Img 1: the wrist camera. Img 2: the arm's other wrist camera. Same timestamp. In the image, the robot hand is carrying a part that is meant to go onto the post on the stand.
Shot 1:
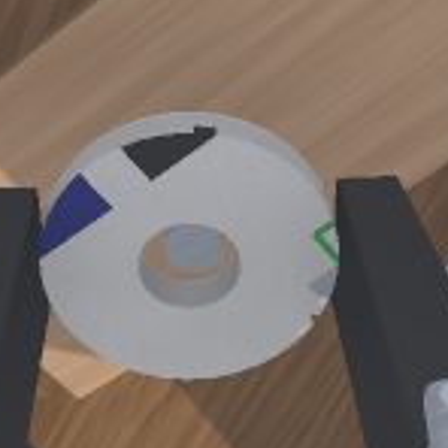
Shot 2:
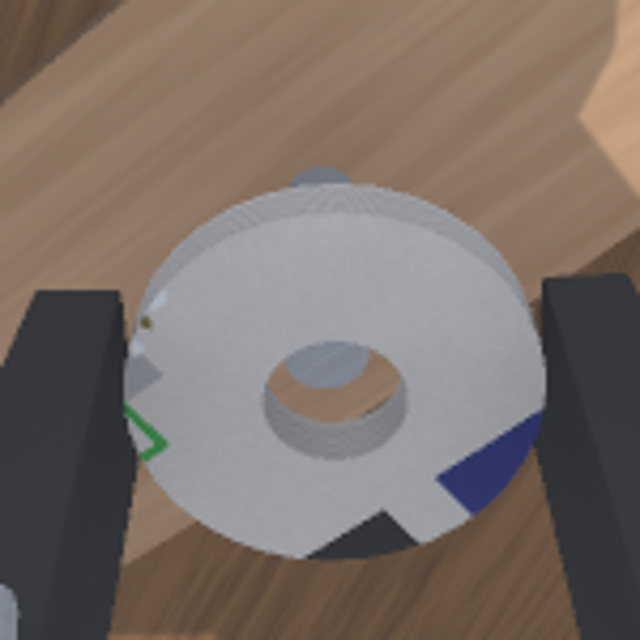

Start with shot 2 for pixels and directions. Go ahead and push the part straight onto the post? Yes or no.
Yes. It's lined up and straight, so guide it straight on.
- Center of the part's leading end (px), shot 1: (188, 240)
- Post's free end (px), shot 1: (194, 248)
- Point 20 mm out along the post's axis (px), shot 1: (197, 327)
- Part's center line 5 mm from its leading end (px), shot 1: (189, 259)
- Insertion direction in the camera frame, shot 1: [-0.02, -0.39, 0.92]
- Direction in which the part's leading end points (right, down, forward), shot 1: [-0.02, -0.39, 0.92]
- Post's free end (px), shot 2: (325, 353)
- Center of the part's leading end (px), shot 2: (334, 365)
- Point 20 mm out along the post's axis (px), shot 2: (328, 464)
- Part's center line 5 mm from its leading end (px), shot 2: (335, 391)
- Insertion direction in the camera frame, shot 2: [-0.02, -0.39, 0.92]
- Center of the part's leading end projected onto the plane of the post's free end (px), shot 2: (333, 364)
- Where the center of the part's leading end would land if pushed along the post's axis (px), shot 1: (188, 240)
